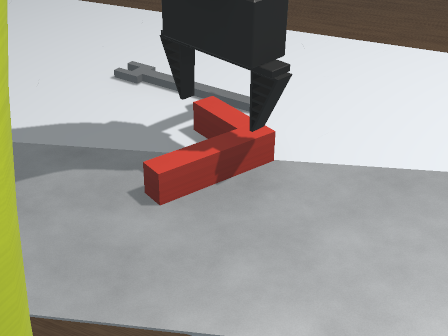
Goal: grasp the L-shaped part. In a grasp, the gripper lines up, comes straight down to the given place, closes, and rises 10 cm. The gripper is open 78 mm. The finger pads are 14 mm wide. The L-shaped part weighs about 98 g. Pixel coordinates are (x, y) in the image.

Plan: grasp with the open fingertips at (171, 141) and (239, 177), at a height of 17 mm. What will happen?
It's held firmly, and lifts cleanly.
